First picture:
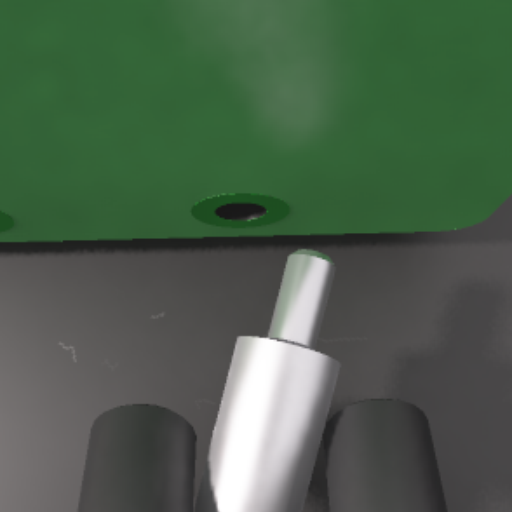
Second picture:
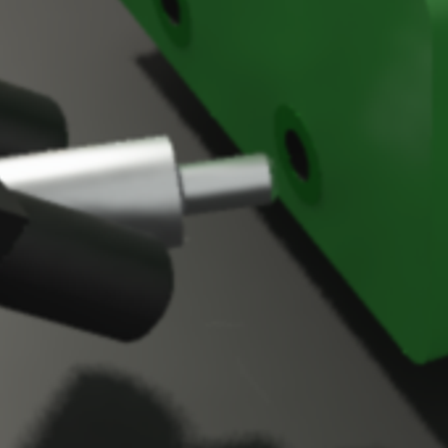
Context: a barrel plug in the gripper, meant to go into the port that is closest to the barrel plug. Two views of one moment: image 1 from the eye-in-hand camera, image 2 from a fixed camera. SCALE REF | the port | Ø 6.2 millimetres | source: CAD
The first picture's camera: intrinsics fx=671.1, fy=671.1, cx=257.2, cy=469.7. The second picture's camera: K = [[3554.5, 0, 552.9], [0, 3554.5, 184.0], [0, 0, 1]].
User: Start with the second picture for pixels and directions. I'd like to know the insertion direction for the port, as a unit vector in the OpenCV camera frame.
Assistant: [0.87, -0.29, 0.41]
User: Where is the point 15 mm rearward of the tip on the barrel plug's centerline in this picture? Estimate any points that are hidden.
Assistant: [136, 196]
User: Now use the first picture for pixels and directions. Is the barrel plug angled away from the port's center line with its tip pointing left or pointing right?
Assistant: right
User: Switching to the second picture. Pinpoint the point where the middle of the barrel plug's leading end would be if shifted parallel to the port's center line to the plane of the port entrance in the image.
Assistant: [330, 159]
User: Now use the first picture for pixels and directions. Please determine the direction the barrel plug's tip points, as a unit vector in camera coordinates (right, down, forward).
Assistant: [0.25, -0.97, -0.05]
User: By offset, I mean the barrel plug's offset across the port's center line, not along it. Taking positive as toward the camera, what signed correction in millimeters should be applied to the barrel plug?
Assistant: -4.8 mm
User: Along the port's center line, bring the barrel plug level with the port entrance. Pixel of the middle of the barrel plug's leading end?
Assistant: [312, 194]
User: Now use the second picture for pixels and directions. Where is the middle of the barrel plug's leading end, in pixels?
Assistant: [274, 177]
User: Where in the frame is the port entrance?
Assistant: [297, 155]
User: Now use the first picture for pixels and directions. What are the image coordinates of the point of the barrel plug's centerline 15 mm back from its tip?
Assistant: [280, 386]
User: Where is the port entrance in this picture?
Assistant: [240, 211]
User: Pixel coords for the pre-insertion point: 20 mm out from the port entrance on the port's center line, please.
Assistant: [244, 380]
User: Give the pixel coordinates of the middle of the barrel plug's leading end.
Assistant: [313, 255]
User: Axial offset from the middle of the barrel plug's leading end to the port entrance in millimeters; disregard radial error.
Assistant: 6.8 mm
